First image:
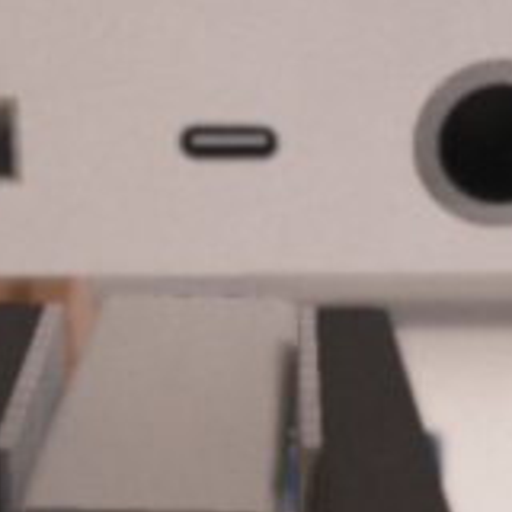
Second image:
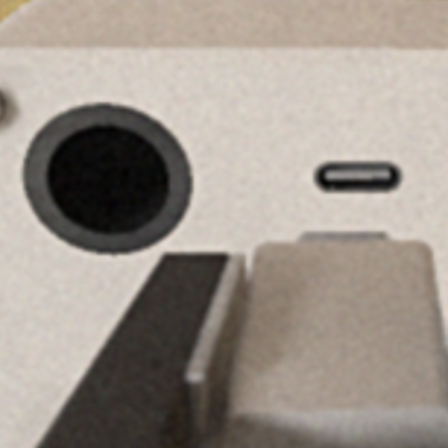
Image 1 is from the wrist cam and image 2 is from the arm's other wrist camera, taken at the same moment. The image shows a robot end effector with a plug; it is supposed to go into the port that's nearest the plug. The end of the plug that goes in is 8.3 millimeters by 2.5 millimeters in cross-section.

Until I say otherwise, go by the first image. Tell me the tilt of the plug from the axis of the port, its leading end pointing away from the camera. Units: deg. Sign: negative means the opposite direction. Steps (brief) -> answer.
If it were straight, the plug would be seen about 23° from end-on
It's seen about 24° from end-on
Its back end leans 24 - 23 = 1° further from the camera, so its leading end points nearer to the camera
=> -1
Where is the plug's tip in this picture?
[212, 295]
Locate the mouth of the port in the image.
[229, 142]
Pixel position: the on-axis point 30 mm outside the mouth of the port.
[206, 261]
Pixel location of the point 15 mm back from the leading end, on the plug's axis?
[188, 384]
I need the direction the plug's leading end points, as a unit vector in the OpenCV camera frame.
[-0.08, -0.34, 0.94]
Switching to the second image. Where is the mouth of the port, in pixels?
[357, 177]
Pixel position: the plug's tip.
[344, 243]
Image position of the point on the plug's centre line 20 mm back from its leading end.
[343, 343]
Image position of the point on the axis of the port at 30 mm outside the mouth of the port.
[346, 291]
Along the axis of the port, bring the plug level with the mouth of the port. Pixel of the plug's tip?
[355, 145]
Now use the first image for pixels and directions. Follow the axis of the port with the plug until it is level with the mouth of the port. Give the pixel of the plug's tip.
[231, 179]
